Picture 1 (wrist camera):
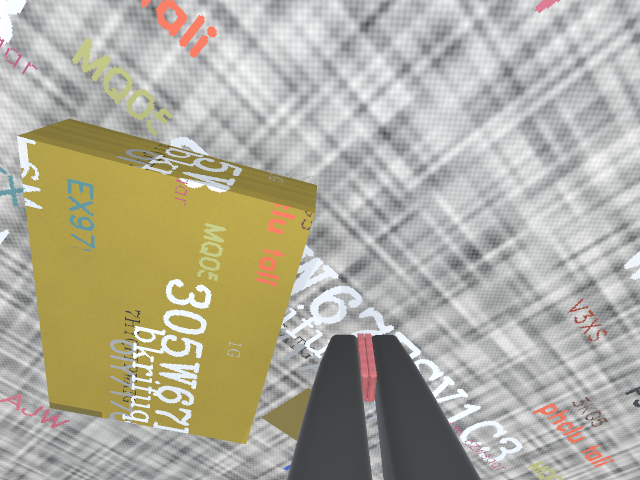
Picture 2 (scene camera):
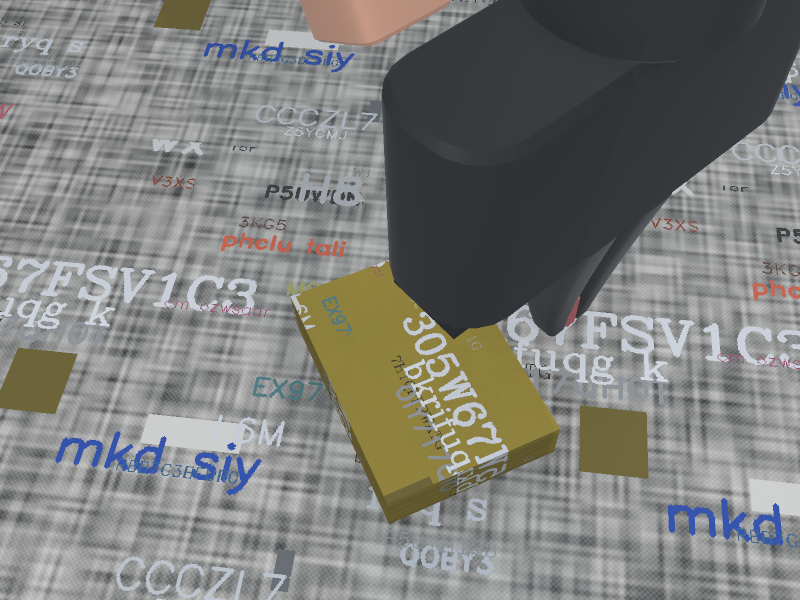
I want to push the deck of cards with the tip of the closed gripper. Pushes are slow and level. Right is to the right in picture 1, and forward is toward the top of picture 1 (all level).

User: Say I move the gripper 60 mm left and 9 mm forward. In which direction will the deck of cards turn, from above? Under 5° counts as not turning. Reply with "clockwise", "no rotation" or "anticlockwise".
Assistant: clockwise

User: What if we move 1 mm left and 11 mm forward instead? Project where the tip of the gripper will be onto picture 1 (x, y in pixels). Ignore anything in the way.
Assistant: (360, 314)
